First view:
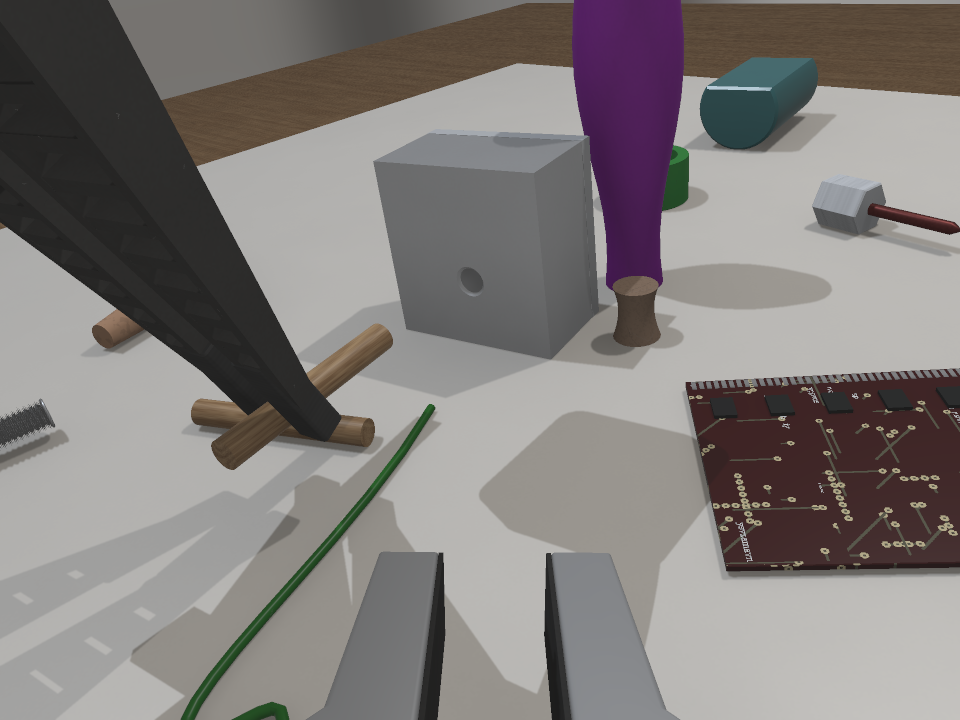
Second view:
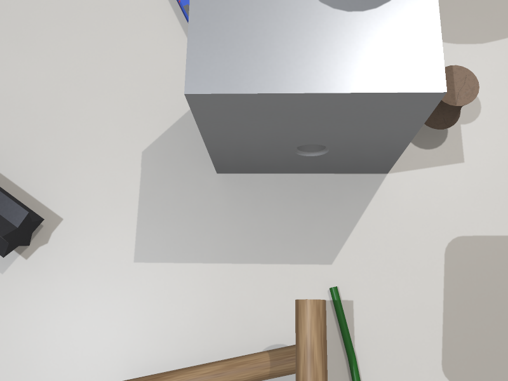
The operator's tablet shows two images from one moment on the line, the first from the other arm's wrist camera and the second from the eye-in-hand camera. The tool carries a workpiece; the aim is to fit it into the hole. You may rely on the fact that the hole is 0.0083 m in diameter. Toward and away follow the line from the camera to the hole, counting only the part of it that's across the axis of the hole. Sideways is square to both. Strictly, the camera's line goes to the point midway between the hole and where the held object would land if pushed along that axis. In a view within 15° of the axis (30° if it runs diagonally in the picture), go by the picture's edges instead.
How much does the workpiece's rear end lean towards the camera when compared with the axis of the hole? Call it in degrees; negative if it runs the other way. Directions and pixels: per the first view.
0
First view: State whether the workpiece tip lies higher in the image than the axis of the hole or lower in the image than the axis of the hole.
Higher
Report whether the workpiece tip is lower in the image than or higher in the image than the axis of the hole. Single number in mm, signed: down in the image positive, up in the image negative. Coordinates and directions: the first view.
-3.0
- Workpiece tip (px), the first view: x=381, y=336
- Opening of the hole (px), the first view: x=470, y=281
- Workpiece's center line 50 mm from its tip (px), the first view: x=246, y=438
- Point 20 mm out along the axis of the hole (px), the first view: x=433, y=310
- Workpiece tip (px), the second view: x=310, y=300
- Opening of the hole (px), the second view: x=311, y=150
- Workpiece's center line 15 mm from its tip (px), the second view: x=311, y=361
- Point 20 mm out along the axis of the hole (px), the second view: x=312, y=218
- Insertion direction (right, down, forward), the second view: [0.02, -0.97, 0.26]
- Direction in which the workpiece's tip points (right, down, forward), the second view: [0.02, -0.97, 0.26]
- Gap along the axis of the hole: 42.2 mm
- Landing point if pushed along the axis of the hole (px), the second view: x=308, y=146
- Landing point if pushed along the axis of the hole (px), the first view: x=466, y=272
